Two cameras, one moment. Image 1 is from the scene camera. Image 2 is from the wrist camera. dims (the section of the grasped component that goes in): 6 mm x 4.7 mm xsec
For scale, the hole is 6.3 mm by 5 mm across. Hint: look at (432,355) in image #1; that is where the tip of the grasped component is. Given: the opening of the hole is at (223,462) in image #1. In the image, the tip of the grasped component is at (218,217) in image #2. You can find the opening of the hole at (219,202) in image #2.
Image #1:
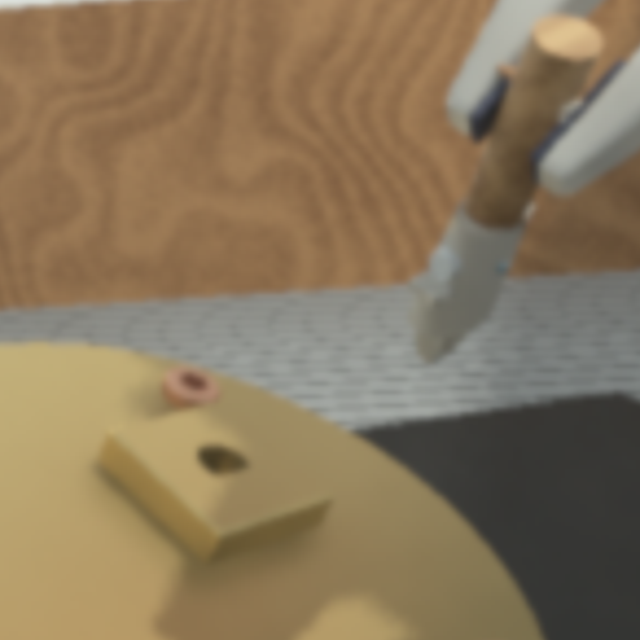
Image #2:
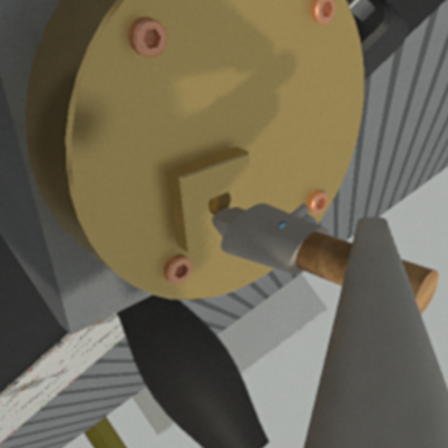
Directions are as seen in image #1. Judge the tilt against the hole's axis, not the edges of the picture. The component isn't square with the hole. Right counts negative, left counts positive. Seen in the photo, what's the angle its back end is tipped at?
1.9°

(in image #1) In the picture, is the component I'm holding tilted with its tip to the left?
No

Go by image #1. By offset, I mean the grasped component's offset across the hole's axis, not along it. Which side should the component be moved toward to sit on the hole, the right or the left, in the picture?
left

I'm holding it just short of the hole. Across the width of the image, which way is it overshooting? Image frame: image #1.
To the right.

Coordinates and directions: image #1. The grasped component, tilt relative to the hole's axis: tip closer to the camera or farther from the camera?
farther

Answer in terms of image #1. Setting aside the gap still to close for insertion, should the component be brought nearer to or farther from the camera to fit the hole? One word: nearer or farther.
nearer

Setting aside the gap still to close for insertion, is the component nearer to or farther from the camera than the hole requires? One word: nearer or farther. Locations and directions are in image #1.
farther

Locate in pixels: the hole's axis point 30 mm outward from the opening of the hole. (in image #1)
(316,239)

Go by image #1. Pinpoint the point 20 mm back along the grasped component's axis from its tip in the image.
(492,214)

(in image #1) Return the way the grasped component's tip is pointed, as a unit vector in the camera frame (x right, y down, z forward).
[-0.28, 0.68, 0.68]

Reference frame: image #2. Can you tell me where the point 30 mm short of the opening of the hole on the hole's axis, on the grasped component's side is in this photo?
(316,255)

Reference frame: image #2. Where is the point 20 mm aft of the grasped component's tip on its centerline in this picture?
(307,249)

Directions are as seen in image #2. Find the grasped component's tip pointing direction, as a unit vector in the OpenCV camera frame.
[-0.85, -0.29, 0.44]

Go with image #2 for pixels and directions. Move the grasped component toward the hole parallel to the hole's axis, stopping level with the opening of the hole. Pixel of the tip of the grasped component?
(157,182)

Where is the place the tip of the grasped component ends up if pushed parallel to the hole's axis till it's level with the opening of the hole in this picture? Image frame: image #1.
(370,488)
